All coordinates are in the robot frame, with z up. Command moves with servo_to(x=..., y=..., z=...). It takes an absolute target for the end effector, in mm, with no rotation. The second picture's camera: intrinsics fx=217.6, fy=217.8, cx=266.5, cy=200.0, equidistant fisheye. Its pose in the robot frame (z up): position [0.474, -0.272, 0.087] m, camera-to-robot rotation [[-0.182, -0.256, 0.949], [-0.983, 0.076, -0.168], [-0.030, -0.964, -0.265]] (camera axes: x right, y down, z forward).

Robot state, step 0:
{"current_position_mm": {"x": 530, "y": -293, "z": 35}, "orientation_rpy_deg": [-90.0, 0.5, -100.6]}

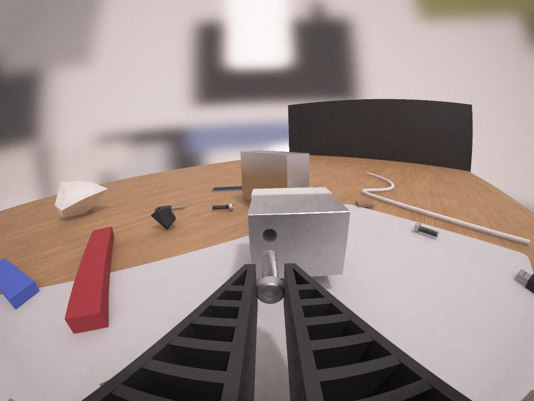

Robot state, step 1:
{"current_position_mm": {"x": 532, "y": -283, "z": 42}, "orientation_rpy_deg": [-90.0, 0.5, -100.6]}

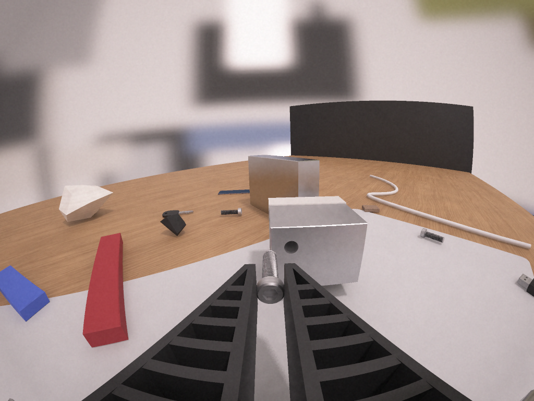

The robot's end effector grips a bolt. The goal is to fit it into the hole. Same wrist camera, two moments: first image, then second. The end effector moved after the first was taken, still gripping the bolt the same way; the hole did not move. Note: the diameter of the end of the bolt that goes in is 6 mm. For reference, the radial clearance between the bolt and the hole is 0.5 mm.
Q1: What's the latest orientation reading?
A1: [-90.0, 0.5, -100.6]
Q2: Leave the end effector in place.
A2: servo_to(x=532, y=-283, z=42)
